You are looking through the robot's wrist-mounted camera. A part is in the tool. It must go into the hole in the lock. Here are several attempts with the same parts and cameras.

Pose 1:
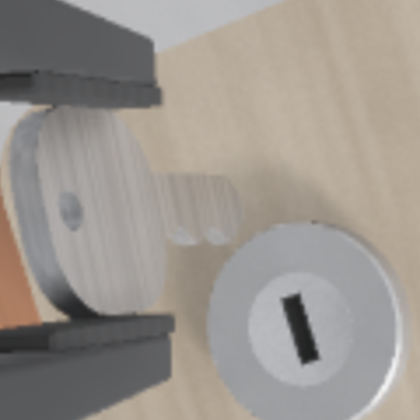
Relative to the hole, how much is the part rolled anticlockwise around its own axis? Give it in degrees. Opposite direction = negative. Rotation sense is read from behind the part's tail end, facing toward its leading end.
-7
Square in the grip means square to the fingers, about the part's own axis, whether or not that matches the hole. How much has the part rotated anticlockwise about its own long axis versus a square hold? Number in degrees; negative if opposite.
+10
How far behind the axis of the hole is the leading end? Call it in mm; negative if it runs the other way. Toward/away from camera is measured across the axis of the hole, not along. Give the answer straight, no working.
+4.7
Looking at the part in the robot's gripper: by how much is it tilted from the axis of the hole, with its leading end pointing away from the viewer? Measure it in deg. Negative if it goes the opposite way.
0

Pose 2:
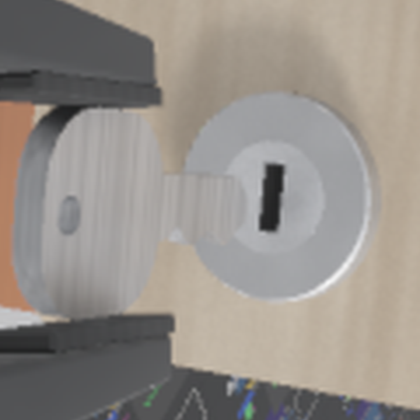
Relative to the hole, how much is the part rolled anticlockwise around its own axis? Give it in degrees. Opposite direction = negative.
0
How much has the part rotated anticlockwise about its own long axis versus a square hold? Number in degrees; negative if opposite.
-9
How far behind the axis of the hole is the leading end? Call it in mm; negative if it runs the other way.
+0.5
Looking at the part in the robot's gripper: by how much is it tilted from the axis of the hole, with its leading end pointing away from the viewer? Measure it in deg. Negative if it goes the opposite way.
-1

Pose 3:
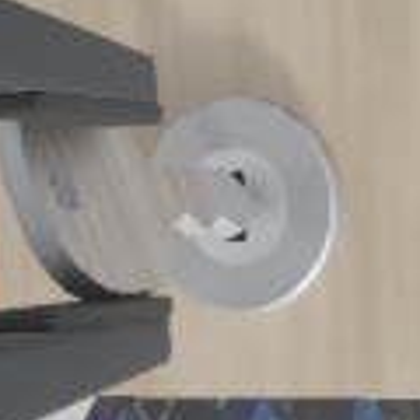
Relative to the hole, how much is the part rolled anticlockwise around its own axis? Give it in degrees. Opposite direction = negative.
+22
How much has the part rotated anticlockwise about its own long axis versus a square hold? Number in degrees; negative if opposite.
+22
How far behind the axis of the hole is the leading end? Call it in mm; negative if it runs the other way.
-2.0
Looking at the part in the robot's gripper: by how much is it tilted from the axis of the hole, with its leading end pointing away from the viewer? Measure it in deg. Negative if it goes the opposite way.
-2

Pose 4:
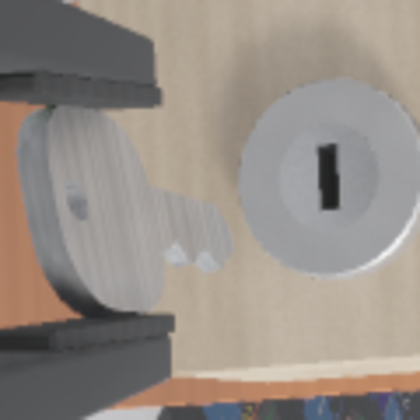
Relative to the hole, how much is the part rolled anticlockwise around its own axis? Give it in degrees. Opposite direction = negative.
+9
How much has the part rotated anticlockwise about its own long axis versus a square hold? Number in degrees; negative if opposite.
+12
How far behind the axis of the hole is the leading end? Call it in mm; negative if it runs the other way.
+2.8
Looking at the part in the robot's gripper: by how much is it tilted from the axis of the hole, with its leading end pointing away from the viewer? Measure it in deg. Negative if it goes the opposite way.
+2

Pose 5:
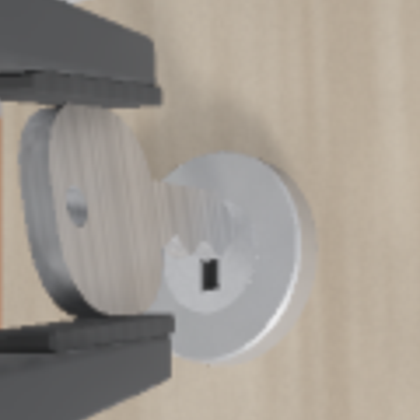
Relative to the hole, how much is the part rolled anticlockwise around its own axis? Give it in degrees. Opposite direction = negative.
+2
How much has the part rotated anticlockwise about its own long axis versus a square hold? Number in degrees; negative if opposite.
+7
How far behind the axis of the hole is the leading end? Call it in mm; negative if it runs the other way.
-1.9
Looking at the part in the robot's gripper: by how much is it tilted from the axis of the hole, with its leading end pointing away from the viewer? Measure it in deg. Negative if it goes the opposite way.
+15

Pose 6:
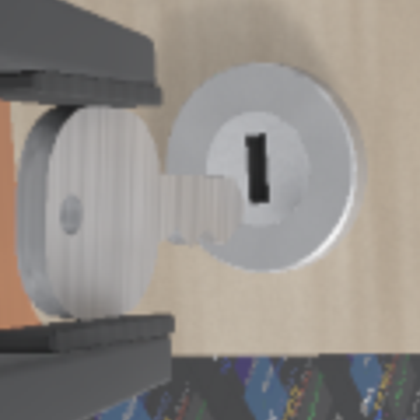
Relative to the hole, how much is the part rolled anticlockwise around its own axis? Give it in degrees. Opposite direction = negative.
-6
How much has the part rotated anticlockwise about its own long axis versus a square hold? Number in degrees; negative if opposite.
-6
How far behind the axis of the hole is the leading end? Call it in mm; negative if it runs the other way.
-0.4
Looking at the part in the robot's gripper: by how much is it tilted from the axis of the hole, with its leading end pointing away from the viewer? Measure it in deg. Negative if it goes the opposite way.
0

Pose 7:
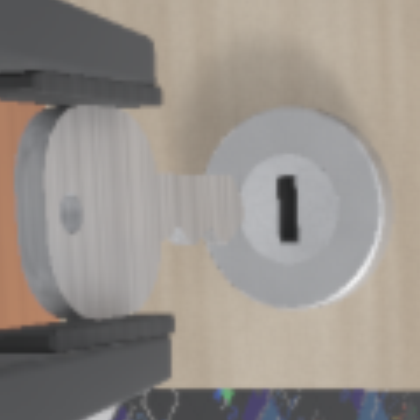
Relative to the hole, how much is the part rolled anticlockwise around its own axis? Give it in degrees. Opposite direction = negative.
0
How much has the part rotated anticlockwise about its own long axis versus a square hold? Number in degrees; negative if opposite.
0
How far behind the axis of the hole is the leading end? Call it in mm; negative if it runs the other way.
0.0
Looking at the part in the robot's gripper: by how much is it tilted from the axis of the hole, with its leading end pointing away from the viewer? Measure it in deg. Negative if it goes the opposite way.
0

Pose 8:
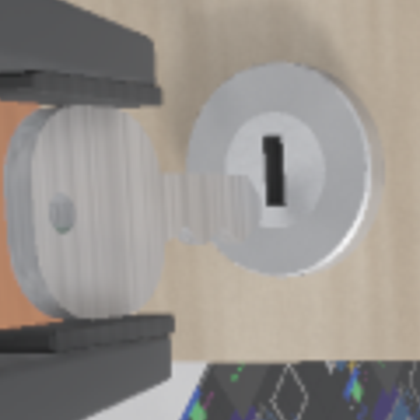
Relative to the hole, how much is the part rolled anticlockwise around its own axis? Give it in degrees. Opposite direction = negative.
0
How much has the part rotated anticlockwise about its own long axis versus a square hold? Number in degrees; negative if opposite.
0
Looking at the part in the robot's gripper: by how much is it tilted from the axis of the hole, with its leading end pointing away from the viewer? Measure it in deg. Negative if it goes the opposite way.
0
